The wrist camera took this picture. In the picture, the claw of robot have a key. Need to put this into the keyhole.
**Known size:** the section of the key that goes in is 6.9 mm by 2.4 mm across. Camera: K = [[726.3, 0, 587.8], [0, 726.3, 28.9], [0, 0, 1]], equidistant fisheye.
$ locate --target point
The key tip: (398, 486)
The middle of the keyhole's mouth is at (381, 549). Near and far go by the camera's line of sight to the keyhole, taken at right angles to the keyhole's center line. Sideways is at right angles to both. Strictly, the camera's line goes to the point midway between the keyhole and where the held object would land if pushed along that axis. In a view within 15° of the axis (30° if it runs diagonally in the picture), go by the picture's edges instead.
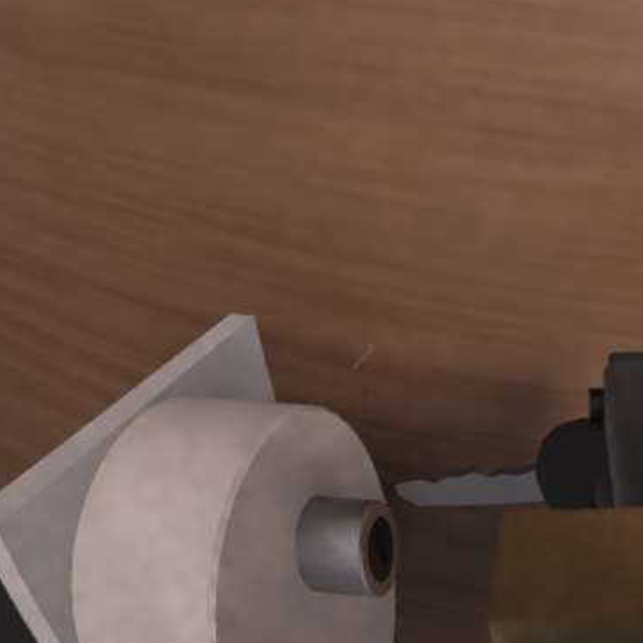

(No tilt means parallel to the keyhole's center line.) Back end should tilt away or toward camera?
away

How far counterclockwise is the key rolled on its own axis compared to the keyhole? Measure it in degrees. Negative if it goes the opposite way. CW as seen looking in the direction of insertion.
-0.5

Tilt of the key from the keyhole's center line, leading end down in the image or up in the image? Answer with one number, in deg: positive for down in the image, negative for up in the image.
2.4

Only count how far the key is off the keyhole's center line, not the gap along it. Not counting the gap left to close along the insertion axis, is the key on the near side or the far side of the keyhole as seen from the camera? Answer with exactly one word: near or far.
near

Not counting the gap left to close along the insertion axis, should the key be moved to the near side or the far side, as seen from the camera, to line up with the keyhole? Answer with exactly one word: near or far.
far

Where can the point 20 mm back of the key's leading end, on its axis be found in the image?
(512, 482)

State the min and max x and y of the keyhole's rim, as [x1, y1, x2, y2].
[373, 529, 388, 569]

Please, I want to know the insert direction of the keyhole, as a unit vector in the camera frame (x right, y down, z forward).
[-0.99, 0.11, 0.04]

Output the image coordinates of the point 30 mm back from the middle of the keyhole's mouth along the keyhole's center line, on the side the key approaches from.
(547, 553)

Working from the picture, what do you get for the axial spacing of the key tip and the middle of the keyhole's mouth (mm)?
7

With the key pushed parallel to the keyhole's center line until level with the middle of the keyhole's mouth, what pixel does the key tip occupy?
(358, 484)
